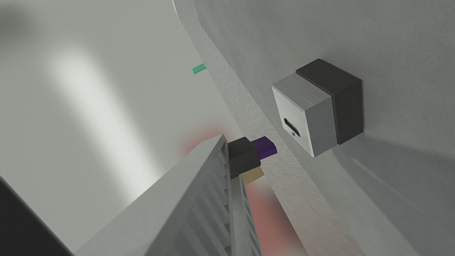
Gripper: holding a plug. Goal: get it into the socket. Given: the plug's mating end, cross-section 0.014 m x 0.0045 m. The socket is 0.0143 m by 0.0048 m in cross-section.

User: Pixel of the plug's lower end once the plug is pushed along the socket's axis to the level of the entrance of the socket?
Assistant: [295, 129]
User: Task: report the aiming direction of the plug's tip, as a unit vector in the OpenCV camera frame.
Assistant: [0.92, -0.35, 0.15]
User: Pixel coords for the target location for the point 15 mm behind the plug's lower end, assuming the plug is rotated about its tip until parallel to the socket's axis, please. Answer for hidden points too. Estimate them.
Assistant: [242, 158]
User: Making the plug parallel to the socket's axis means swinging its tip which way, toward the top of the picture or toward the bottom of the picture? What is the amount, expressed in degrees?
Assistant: 7° up
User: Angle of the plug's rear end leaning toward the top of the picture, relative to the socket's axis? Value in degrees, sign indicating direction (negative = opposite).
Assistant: 7
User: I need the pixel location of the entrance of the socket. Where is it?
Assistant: [291, 126]
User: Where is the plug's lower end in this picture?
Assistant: [270, 143]
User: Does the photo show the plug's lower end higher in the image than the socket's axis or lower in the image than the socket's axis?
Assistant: Lower
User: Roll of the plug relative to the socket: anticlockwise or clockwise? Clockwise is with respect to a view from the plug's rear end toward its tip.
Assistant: Anticlockwise
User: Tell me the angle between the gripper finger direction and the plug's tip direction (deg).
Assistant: 73
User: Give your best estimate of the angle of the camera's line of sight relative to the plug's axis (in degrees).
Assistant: 74
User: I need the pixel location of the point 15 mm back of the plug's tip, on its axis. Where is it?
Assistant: [241, 154]
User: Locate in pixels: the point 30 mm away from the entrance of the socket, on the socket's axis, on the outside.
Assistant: [237, 156]
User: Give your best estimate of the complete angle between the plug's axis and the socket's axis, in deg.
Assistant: 8
